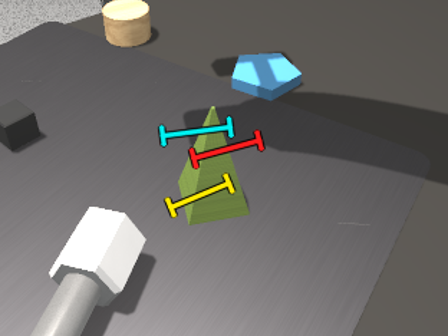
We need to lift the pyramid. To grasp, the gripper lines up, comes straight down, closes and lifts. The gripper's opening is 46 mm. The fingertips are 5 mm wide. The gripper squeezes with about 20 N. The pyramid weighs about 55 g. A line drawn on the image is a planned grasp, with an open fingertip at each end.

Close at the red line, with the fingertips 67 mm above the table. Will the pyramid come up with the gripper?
No
